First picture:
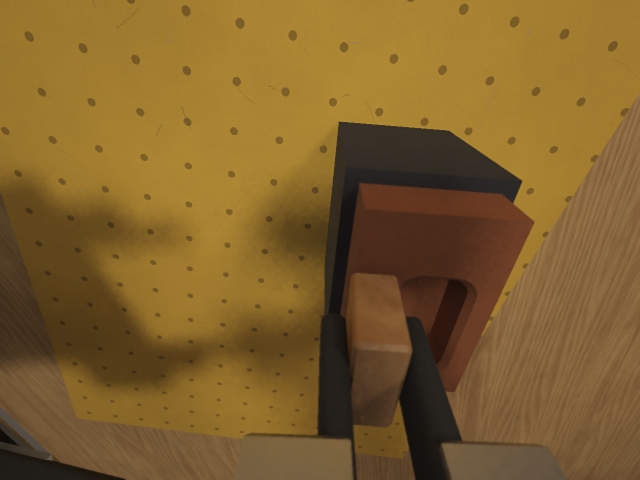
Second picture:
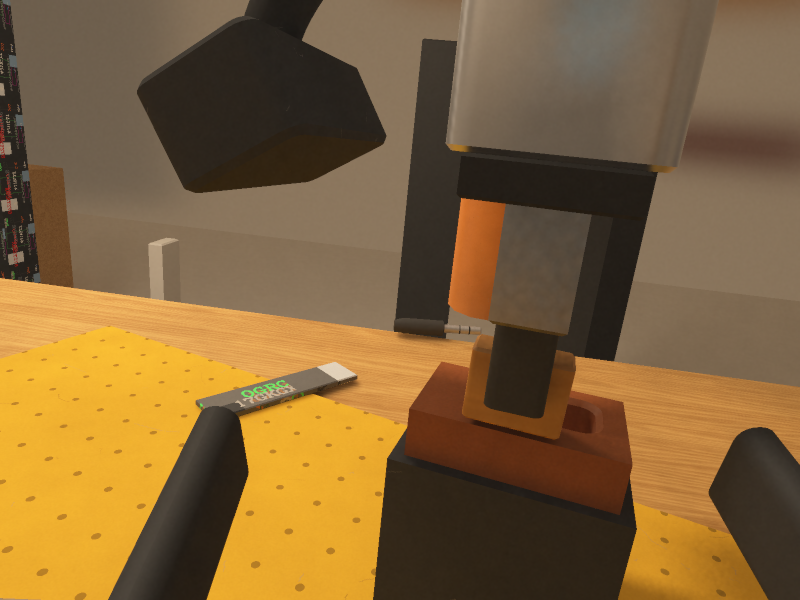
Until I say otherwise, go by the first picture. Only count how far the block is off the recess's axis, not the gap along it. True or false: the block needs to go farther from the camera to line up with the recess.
True

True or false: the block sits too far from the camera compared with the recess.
False

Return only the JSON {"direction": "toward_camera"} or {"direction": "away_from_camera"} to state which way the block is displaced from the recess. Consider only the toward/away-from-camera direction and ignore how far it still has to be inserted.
{"direction": "toward_camera"}

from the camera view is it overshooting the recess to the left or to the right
to the left

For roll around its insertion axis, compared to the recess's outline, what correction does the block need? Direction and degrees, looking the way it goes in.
Clockwise 2.3°

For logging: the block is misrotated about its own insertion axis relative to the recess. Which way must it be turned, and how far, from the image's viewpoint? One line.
clockwise 2.3 degrees

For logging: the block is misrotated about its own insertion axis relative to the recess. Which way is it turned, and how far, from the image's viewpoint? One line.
counterclockwise 2.3 degrees

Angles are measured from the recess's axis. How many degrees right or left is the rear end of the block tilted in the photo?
3.0° left.
